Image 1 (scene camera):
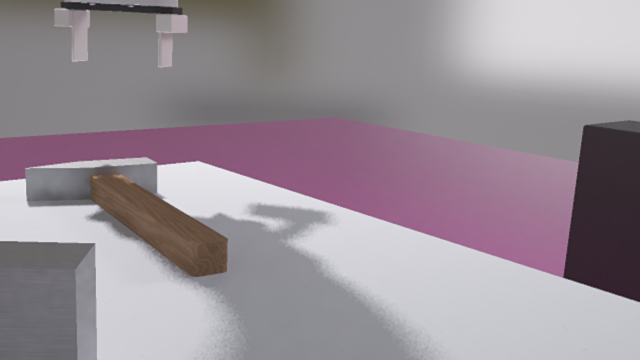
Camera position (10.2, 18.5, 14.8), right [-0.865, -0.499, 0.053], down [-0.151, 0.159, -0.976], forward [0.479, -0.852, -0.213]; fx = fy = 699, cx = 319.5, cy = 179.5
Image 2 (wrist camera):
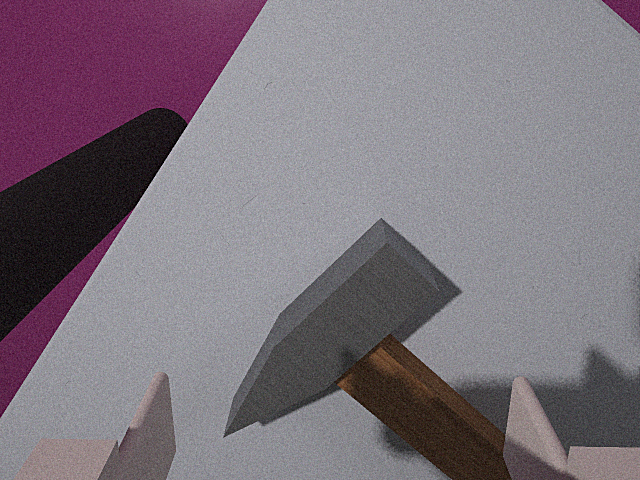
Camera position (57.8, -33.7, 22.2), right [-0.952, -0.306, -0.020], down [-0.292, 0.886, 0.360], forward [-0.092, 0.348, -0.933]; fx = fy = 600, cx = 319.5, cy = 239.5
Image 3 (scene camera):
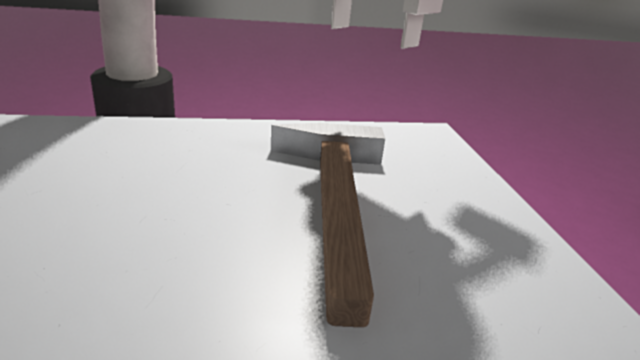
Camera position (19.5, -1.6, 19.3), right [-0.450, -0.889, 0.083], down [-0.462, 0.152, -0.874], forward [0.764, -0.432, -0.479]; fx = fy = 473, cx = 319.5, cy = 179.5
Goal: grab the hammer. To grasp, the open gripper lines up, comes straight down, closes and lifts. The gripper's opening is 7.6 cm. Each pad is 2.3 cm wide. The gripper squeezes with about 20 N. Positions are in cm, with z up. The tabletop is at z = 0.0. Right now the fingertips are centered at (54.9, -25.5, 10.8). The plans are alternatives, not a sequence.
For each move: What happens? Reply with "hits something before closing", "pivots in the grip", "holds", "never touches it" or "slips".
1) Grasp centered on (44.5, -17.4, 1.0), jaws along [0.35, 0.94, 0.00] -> pivots in the grip
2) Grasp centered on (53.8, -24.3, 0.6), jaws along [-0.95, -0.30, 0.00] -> holds
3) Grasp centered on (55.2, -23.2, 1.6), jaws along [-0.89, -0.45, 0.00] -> hits something before closing
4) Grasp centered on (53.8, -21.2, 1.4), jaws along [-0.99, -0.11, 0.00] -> hits something before closing
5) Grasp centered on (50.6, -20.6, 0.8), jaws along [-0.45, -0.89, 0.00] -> holds
